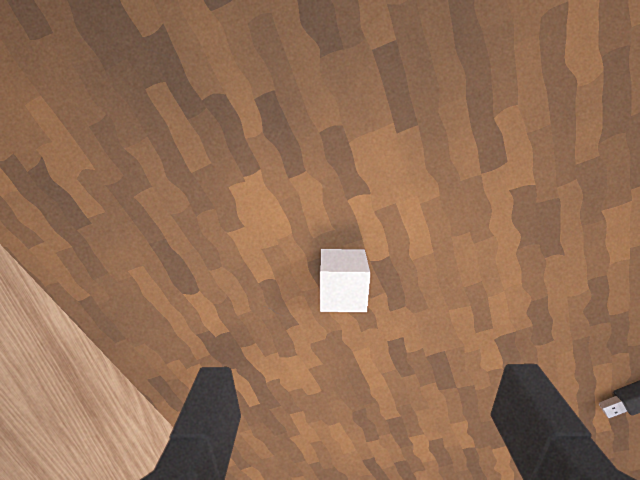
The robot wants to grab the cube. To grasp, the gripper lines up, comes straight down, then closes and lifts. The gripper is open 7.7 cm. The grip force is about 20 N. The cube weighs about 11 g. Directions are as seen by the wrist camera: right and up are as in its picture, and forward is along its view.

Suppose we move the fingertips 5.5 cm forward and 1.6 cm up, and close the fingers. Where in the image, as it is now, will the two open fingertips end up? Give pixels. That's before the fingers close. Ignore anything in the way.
[266, 303] and [430, 300]

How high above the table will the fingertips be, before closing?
2.8 cm

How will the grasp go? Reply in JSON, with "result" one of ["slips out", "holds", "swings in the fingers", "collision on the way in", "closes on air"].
{"result": "closes on air"}
